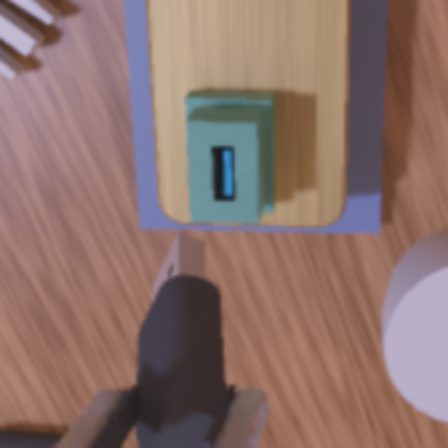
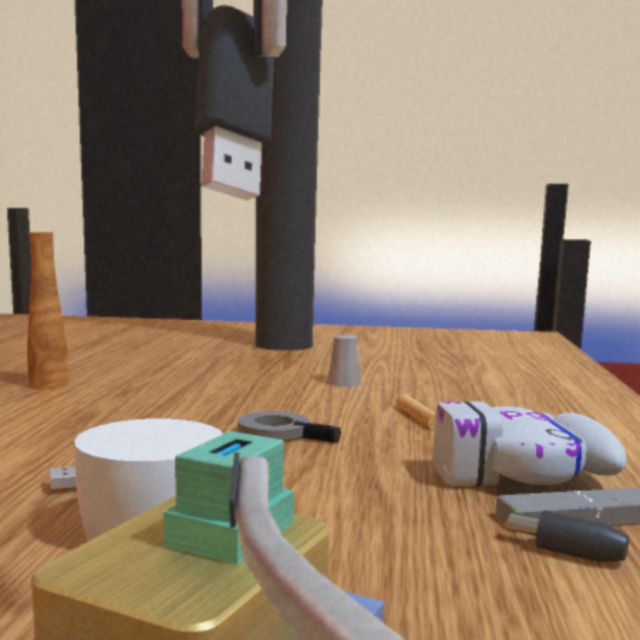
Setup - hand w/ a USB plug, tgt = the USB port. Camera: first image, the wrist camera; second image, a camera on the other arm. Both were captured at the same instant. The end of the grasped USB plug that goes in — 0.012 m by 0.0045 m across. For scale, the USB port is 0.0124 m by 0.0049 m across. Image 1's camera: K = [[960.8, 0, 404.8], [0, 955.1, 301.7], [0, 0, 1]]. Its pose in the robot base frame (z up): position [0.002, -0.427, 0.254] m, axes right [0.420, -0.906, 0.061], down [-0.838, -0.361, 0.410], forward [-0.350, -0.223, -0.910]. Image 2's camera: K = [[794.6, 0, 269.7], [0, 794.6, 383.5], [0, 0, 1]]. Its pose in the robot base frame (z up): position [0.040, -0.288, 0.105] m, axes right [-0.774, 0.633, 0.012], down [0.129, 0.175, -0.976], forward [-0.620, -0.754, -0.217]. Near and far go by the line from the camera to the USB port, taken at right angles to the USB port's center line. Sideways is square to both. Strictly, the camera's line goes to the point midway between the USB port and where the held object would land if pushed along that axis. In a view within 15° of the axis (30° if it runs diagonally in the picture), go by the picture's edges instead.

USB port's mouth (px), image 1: [223, 174]
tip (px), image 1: [178, 263]
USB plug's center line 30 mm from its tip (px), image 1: [180, 400]
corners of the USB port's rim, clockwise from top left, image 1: [210, 145], [234, 146], [235, 201], [213, 201]
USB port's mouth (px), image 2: [231, 446]
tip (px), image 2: [230, 191]
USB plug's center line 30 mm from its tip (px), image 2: [236, 56]
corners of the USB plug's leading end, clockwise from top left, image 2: [200, 187], [212, 181], [259, 195], [247, 201]
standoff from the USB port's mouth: 0.0564 m
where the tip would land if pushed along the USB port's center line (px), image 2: [230, 449]
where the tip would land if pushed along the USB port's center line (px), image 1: [219, 165]

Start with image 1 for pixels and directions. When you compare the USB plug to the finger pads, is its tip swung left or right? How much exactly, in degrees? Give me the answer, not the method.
left, 10°

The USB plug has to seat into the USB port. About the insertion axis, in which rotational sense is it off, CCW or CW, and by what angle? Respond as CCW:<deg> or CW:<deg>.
CW:24

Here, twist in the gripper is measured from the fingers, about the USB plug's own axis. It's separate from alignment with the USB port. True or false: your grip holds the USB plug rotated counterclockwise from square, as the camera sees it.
False

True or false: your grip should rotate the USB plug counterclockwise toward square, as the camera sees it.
True

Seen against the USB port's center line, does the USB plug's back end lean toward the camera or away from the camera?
away

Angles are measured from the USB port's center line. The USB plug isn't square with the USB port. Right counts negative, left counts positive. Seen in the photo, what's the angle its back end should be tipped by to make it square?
14°

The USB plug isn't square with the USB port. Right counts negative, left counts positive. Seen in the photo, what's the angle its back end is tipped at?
-14°

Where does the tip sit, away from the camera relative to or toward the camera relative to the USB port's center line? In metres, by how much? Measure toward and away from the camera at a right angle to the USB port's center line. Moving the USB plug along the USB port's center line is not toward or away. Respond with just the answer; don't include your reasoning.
toward, 0.0014 m

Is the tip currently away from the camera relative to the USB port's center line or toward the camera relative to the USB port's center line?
toward

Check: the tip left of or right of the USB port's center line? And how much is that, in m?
left, 0.0015 m
